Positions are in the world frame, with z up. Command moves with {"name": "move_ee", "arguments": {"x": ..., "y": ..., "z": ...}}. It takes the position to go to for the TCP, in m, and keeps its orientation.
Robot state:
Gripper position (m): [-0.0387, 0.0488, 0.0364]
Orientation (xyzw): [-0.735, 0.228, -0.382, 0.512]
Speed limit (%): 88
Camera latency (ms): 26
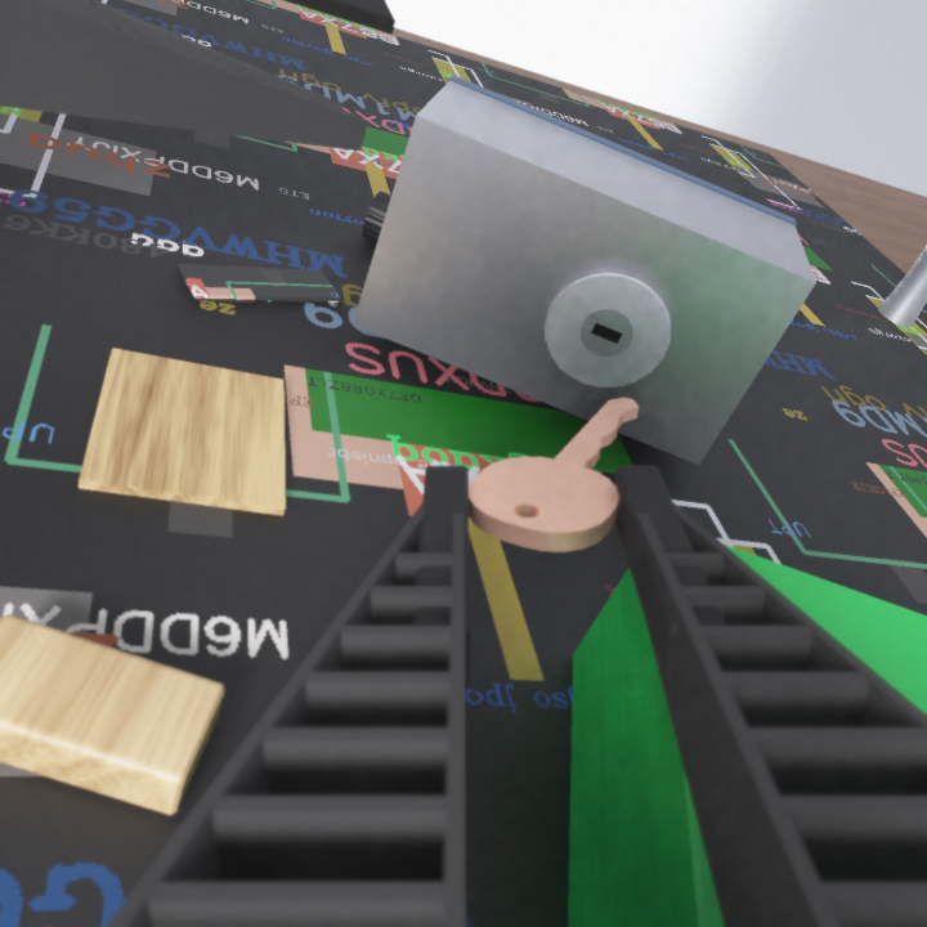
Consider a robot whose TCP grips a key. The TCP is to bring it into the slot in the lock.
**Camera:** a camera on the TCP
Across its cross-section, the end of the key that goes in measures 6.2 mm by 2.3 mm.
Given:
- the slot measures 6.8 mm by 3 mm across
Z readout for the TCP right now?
0.0364
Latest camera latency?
26 ms
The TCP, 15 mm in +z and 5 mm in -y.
{"name": "move_ee", "arguments": {"x": -0.0387, "y": 0.0438, "z": 0.0514}}
